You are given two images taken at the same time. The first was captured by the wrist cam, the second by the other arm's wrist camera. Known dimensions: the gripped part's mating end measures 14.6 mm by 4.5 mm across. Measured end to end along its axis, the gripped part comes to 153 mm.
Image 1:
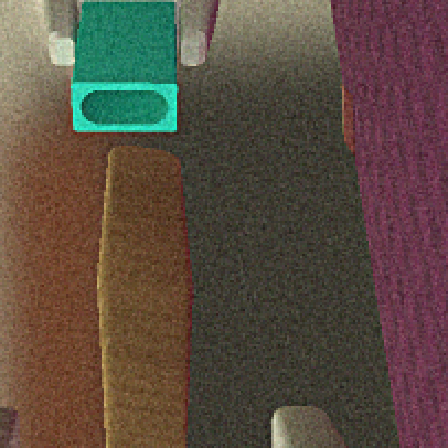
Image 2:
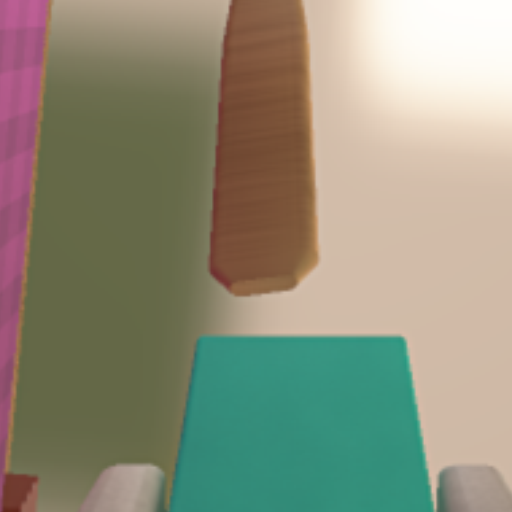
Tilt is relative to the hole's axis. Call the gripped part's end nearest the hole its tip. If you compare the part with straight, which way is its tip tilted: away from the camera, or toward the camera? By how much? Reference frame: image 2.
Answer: Away from the camera, 18.2 degrees
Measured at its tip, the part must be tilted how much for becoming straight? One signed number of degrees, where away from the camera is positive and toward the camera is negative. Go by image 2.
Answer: -18.2°
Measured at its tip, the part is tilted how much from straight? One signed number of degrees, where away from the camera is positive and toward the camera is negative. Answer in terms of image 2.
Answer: +18.2°
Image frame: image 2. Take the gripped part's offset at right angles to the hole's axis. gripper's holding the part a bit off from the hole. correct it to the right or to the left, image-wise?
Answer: to the right
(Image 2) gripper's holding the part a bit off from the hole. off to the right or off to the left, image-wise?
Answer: to the left
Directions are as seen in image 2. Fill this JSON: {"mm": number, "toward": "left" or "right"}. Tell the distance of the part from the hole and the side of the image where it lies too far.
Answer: {"mm": 5, "toward": "left"}
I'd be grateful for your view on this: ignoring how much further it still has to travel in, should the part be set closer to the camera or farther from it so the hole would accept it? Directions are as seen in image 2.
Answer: farther
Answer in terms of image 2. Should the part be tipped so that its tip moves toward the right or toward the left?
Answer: Its tip should move toward the left.
